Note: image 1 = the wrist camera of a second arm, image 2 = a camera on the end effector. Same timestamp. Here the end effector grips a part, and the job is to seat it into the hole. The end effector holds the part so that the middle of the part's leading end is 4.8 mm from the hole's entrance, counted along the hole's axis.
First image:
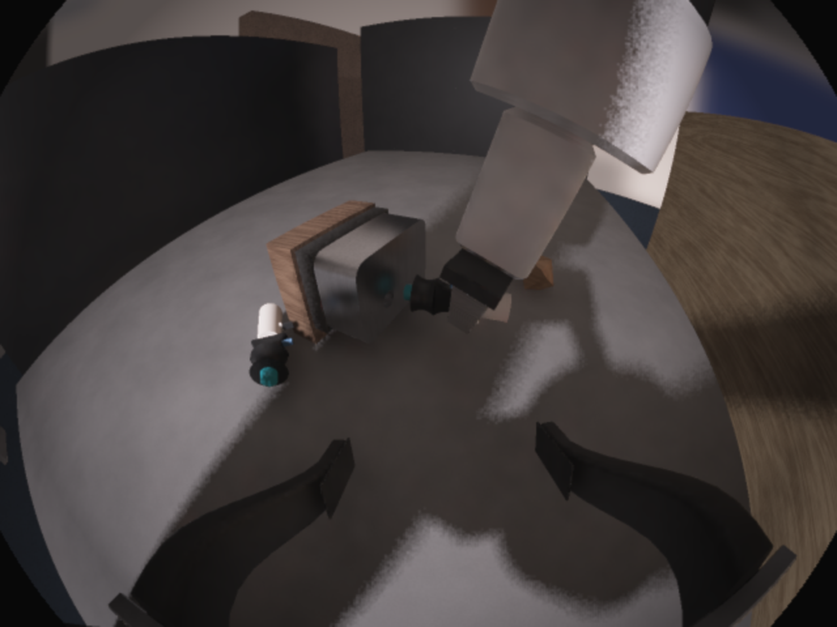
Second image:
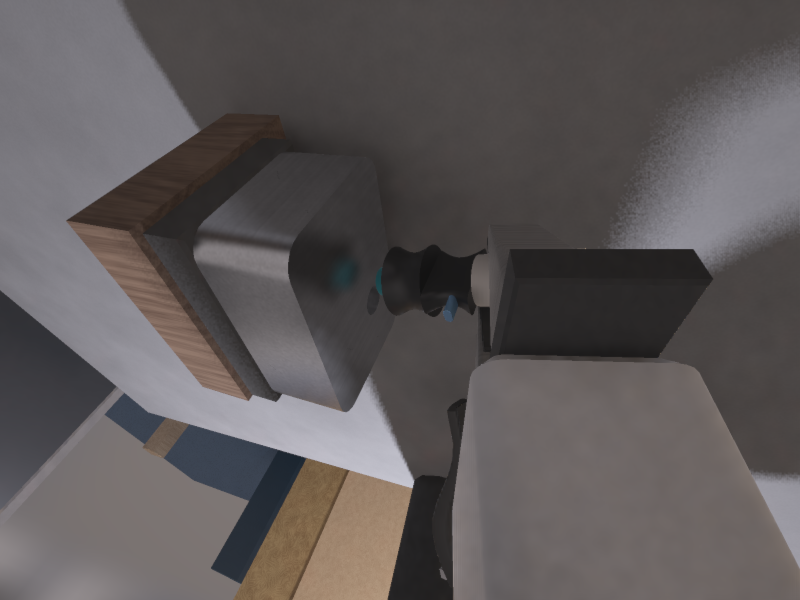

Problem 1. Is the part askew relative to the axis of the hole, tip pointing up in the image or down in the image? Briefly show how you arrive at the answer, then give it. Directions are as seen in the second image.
Tip at (382, 281)
30 mm back along its center line: (478, 280)
If it were straight, that would be at (480, 298)
The difference has a component of 16.5 px up in the image
At about 3.61 px/mm, that's 16.5 / 3.61 = 4.6 mm
Its rear end leans asin(4.6 / 30) = 9° that way, so its tip points down in the image
So: down

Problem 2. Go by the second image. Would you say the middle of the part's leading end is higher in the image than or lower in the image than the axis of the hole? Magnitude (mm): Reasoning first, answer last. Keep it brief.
Tip at (382, 281), hole at (373, 299)
Gap along the axis ≈ 4.8 mm
Pushed straight in, it lands at (368, 278)
Its miss has a component of 19.7 px up in the image
Scale that way ≈ 3.14 px/mm
Offset = 19.7 / 3.14 = 6.3 mm
So: higher, 6.3 mm

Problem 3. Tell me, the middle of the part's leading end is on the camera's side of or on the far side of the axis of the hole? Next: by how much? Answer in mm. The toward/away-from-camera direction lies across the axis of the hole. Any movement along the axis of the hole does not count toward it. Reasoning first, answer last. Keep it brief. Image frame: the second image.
The second image: tip at (382, 281), hole at (373, 299)
The first image: tip at (405, 291), hole at (388, 299)
Let g be the gap along the axis, d the offset away from the second image's camera, and s the offset downward in the second image
s ≈ -6.3 mm
In the second image it looks 1.7 mm out along the axis: 0.93 g + 0.37 d + 0.01 s = 1.7
In the first image it looks -6.7 mm across the axis (down is positive): 1.0 d - 0.09 s = -6.7
Solving: g = 4.8 mm, d = -7.3 mm
So: camera's side, 7.3 mm

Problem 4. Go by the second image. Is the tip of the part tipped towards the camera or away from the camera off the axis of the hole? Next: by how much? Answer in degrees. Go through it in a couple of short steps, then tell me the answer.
If it were straight, the part would be seen about 69° from end-on
It's seen about 60° from end-on
Its rear end leans 69 - 60 = 9° towards the camera, so its tip points away from the camera
So: away, 9°
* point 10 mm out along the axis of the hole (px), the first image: (405, 304)
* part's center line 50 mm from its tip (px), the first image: (497, 306)
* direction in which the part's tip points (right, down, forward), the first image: [-0.97, -0.16, 0.19]
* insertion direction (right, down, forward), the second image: [-0.93, -0.18, 0.32]
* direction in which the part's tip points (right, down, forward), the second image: [-0.88, -0.02, 0.47]
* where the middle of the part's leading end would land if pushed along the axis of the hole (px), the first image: (397, 289)
